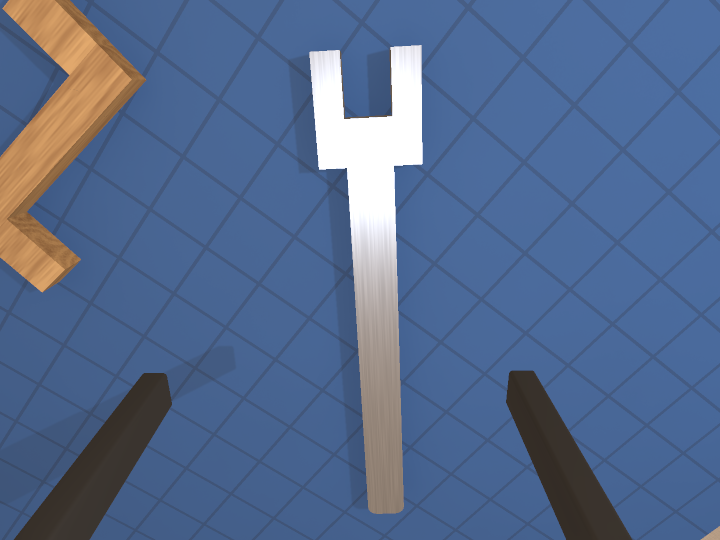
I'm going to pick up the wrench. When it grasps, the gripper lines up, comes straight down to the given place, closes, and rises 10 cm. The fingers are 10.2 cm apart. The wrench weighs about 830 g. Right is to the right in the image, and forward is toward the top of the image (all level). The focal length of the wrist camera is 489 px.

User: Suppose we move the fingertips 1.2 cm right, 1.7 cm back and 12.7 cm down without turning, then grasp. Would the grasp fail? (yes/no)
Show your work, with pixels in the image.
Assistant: Open fingertips: (280, 283) and (463, 281)
Their height above the table: 1.0 cm
Way in: clear.
The fingers overlap it by 0.4 cm from their tips.
Width at the pads: 2.3 cm
Once gripped, the pads press on it head-on.
Weight: about 830 g
Center of mass: (376, 296), 1.0 cm horizontally from the middle of where it's gripped
The pads can hold that.
Answer: no

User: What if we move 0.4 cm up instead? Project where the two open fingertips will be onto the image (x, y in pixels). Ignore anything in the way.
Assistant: (164, 397) and (510, 395)

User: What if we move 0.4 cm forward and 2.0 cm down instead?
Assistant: (190, 344) and (492, 342)

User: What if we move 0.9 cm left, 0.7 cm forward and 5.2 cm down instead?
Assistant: (194, 298) and (451, 295)

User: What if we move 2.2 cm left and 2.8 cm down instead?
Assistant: (138, 344) and (423, 341)

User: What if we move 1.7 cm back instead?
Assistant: (177, 436) and (501, 435)

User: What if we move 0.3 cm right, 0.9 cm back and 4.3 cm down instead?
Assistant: (220, 344) and (481, 342)

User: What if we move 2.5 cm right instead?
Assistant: (252, 390) and (592, 388)

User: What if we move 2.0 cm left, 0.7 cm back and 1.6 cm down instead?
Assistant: (130, 380) and (431, 378)
